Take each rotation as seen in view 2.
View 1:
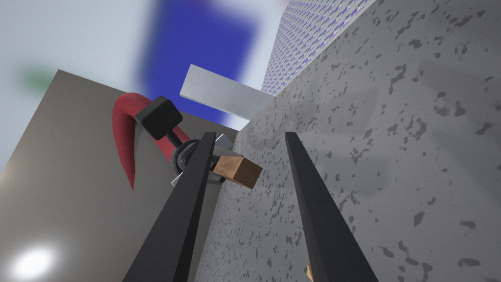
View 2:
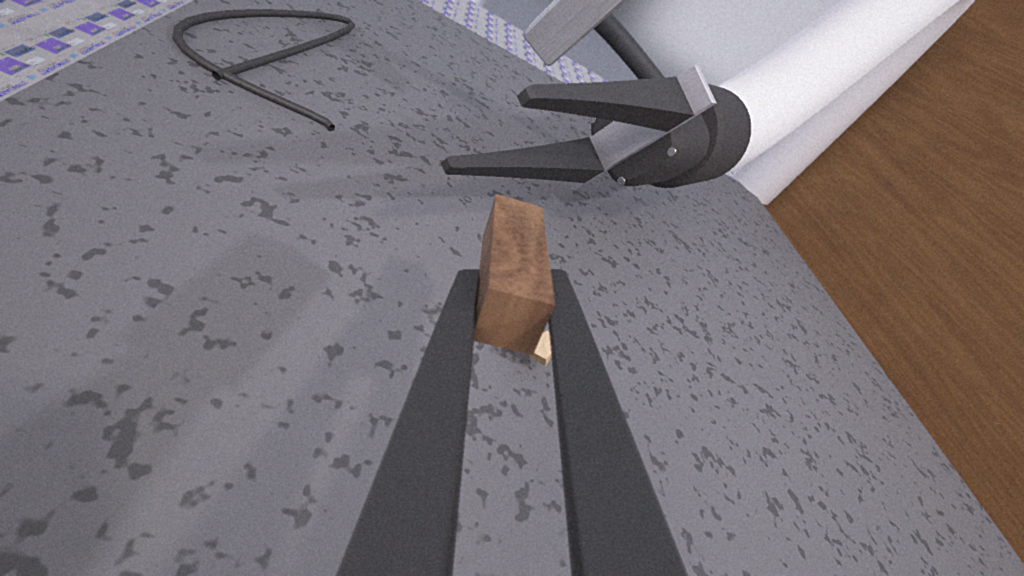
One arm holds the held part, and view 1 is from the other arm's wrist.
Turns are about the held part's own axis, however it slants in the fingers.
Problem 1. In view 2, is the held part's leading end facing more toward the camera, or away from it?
away
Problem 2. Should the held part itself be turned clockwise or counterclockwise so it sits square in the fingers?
counterclockwise
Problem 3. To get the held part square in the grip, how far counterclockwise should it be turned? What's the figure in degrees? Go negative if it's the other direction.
17
